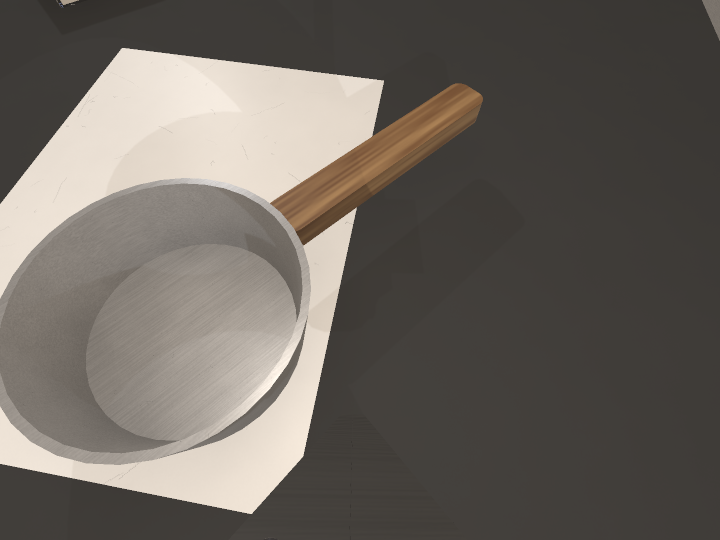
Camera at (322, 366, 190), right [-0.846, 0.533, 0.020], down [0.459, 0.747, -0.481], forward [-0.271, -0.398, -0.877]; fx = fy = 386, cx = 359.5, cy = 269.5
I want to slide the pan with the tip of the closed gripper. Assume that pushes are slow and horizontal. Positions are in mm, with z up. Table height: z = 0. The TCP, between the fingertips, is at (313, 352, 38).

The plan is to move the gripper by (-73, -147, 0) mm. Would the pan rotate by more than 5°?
Yes

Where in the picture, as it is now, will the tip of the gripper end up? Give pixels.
(325, 121)

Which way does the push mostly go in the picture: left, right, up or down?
up

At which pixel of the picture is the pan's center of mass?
(207, 303)

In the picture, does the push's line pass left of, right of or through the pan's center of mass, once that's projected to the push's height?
Right of it
